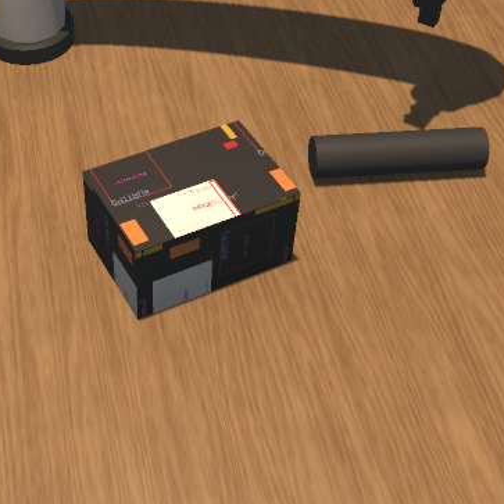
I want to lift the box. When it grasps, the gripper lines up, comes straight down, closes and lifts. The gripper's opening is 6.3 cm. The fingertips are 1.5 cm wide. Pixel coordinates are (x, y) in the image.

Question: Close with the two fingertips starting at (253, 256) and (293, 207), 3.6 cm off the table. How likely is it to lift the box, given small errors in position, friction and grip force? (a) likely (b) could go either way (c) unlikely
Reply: c
